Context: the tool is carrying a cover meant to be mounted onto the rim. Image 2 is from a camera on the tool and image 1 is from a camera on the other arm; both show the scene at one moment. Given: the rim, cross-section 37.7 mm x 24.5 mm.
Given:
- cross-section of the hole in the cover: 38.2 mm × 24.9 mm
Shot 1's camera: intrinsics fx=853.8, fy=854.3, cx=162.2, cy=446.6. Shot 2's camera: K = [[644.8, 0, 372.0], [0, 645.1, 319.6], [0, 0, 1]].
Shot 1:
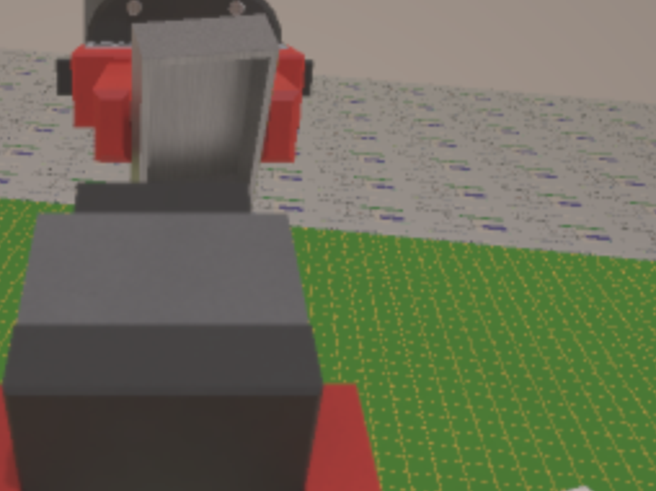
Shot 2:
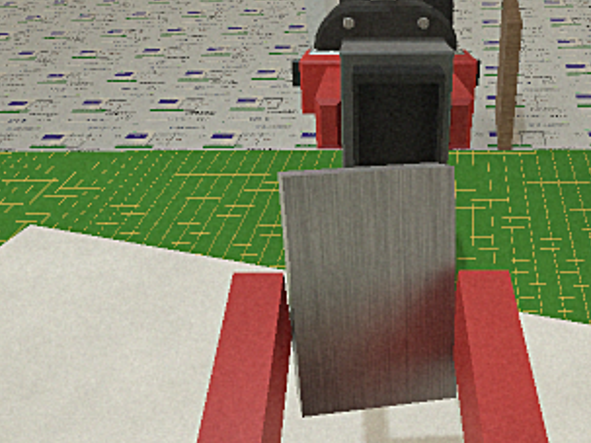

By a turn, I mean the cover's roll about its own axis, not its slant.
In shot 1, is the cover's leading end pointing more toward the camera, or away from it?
Toward
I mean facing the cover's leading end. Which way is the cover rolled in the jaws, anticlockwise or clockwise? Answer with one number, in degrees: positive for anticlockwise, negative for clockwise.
-2
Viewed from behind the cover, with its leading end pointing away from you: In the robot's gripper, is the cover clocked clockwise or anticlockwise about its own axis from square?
Anticlockwise
